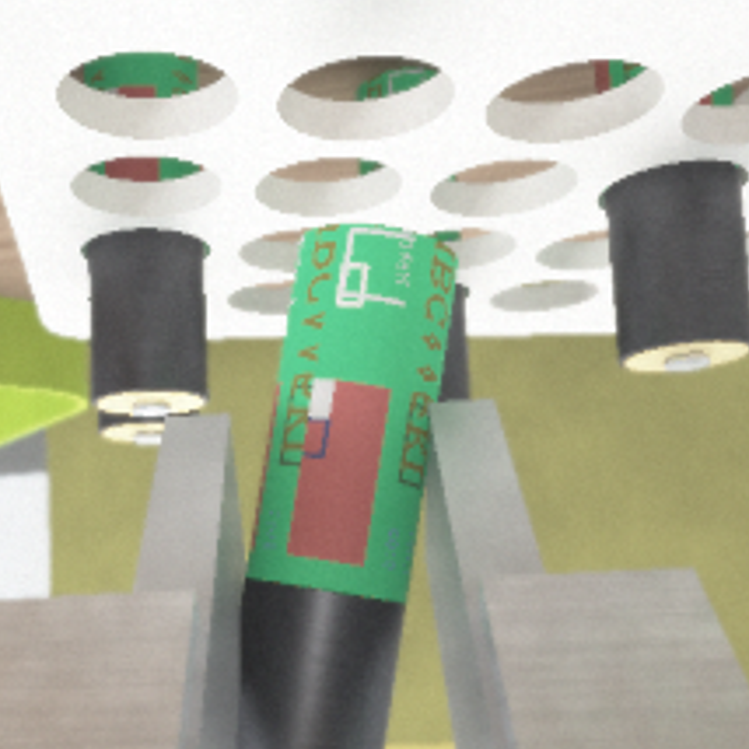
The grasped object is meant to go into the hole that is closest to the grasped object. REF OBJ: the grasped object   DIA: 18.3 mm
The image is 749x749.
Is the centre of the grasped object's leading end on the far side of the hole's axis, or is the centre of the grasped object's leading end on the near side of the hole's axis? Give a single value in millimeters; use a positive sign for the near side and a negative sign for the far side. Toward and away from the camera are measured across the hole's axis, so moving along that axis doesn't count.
-1.2
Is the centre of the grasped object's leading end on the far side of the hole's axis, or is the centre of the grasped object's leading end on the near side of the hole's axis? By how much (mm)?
1.2 mm to the far side
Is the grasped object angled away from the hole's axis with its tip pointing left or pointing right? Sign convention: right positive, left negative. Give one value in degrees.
12
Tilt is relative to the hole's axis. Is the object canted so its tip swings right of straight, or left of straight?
Right
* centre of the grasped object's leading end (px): (379, 249)
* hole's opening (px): (365, 101)
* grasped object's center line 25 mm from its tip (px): (345, 463)
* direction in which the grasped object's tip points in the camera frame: [0.16, -0.98, 0.07]
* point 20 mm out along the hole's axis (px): (374, 269)
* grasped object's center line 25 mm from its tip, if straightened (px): (391, 465)
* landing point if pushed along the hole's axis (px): (371, 106)
